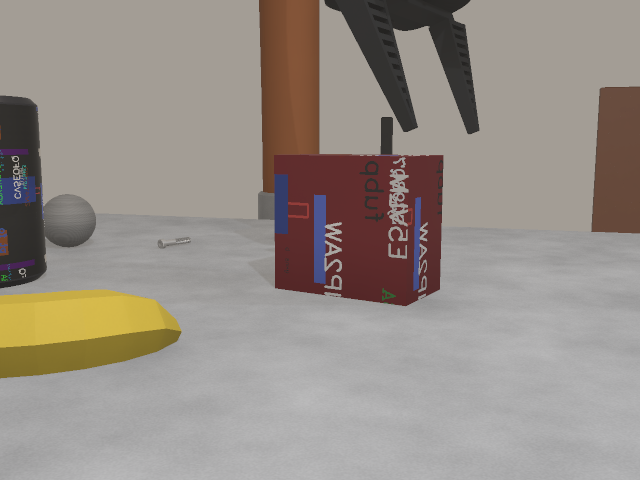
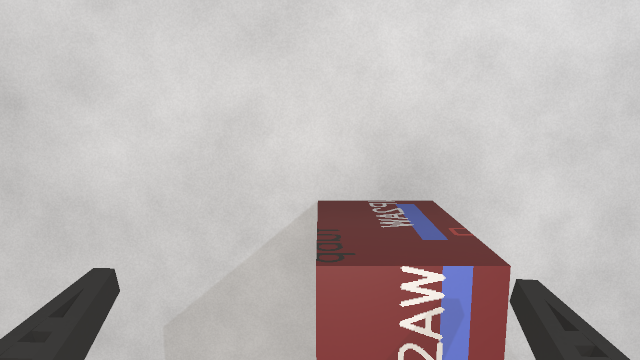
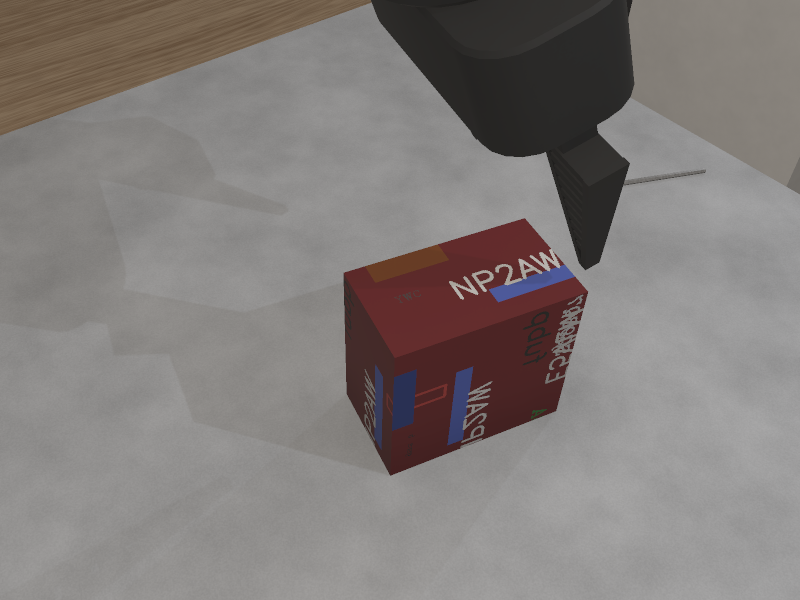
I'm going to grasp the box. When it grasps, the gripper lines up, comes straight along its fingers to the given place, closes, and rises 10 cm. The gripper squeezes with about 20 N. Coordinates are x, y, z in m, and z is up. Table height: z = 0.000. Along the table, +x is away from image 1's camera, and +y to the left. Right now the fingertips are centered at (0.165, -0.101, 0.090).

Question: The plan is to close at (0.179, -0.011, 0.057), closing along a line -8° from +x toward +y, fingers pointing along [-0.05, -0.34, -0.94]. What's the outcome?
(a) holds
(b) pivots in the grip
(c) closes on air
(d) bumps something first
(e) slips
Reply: e
